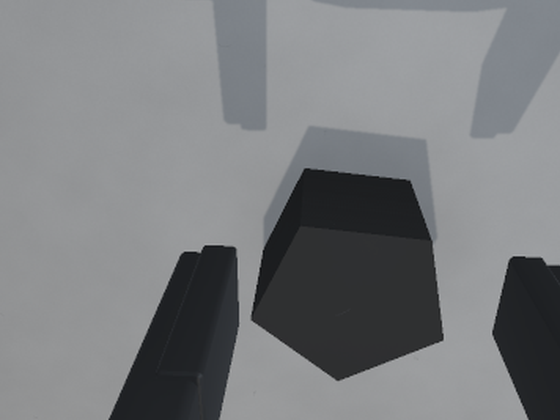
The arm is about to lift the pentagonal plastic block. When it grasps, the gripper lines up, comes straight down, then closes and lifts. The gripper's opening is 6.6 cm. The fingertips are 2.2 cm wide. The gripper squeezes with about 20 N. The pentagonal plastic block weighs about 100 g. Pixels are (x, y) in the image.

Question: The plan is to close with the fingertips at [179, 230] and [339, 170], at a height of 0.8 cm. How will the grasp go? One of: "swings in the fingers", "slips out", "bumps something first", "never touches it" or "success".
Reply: bumps something first
